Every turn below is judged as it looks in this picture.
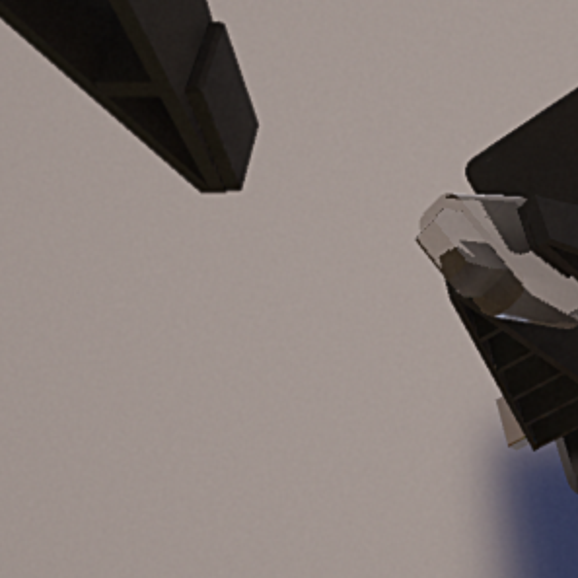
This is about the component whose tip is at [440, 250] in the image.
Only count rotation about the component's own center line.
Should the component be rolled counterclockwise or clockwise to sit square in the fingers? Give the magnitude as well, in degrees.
Clockwise, 13°

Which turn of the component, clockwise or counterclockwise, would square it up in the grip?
Clockwise
